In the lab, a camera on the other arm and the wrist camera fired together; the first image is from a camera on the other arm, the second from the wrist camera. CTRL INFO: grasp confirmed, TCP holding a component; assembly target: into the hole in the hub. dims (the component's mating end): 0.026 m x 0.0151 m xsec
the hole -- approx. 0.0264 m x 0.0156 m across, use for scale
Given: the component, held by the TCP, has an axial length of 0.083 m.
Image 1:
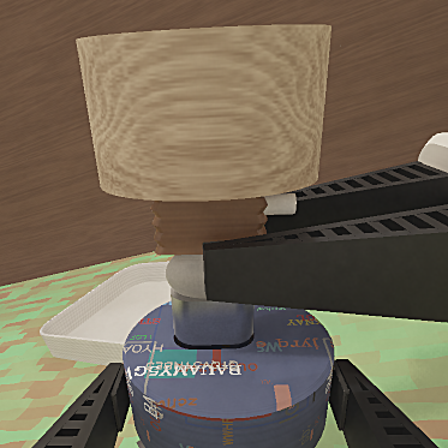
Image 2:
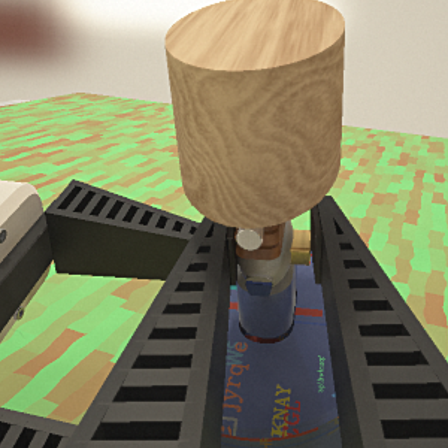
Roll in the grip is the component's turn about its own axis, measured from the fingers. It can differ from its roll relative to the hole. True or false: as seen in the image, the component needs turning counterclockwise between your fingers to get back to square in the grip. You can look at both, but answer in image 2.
True

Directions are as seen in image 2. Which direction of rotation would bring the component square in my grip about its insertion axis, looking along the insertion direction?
Counterclockwise
